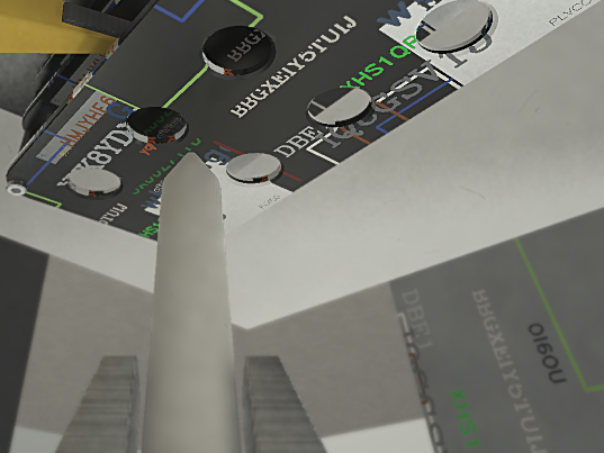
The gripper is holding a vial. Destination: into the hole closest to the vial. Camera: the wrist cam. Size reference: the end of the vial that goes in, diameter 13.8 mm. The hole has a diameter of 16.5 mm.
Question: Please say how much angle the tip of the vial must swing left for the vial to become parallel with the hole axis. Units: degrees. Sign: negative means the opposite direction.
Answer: 1

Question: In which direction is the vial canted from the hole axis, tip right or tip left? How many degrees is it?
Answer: right, 1 degree

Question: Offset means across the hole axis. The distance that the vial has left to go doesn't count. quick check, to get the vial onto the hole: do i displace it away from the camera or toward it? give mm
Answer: away from the camera, 2.0 mm

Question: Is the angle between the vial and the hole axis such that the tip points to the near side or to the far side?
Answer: far side

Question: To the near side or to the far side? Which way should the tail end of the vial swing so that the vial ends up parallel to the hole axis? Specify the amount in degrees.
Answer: far side, 20 degrees

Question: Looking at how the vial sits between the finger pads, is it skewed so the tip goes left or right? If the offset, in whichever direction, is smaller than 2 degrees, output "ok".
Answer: ok

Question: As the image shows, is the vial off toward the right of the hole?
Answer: Yes

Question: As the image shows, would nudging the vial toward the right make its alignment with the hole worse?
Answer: Yes
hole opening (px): (155, 128)
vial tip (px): (191, 157)
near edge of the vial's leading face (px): (191, 152)
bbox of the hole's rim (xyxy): [125, 108, 186, 146]
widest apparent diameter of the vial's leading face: 13 px
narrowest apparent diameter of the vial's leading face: 11 px
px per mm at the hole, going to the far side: 2.3
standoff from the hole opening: 10.7 mm
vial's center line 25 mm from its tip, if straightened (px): (190, 252)
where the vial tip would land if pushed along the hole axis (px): (191, 124)
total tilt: 20 degrees
